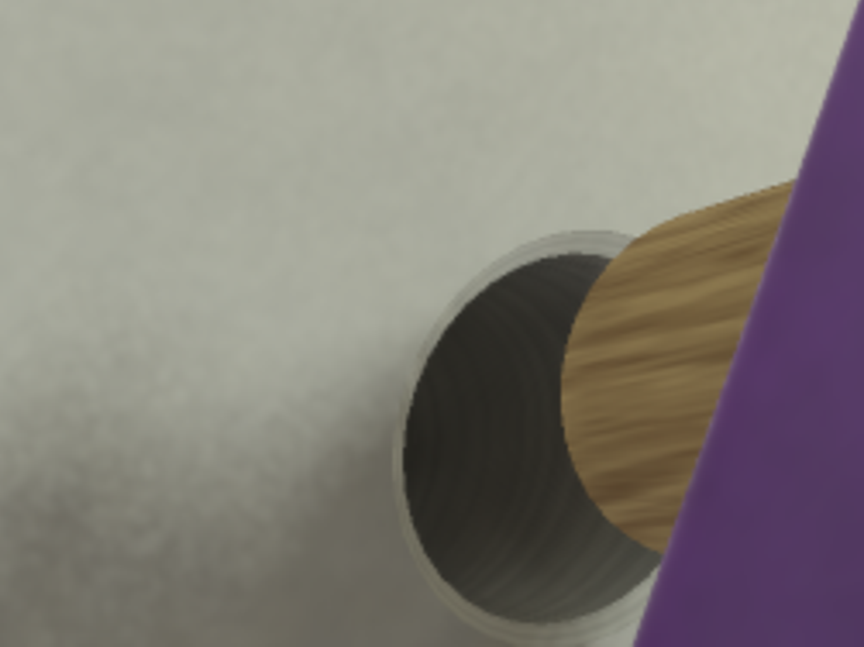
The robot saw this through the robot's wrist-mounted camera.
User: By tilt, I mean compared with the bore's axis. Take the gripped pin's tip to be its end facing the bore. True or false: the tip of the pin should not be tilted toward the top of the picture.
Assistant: False
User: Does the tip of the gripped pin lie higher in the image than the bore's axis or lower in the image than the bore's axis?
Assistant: higher
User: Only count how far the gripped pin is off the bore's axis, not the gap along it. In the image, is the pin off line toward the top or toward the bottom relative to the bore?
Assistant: Toward the top
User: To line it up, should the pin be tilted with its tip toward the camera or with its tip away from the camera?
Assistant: Tilt it 7° with its tip toward the camera.
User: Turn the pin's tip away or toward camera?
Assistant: toward
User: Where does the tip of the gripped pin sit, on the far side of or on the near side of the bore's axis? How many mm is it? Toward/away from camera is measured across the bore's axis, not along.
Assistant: 1.0 mm to the far side
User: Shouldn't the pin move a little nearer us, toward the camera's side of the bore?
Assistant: Yes
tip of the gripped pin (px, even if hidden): [703, 381]
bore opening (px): [581, 431]
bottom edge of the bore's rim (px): [575, 621]
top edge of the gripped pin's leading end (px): [702, 250]
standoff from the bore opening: 7.0 mm
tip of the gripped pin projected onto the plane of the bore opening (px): [603, 392]
